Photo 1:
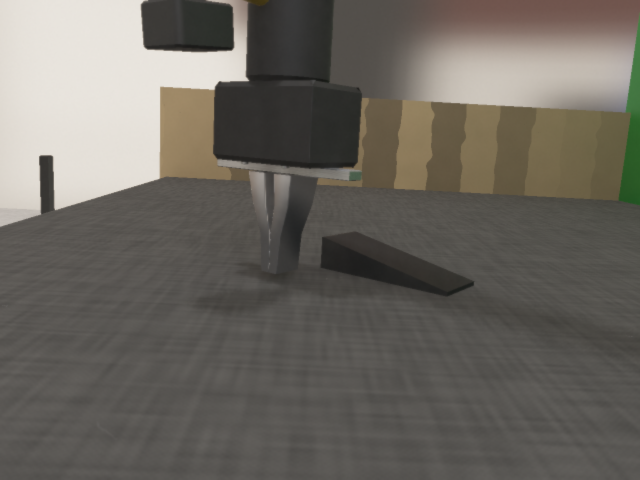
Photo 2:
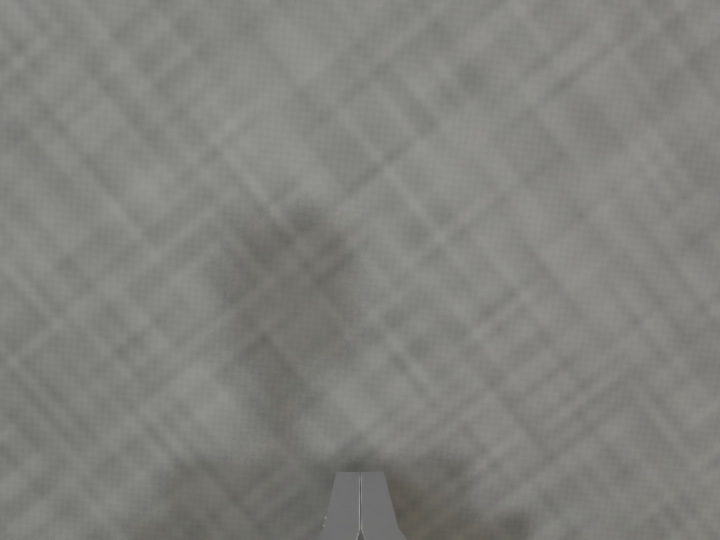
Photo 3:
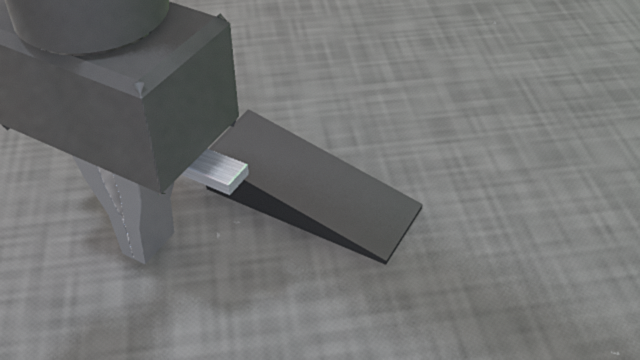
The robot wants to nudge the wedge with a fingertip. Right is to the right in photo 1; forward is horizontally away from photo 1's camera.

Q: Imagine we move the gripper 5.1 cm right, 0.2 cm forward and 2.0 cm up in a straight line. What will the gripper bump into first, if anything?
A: Nothing
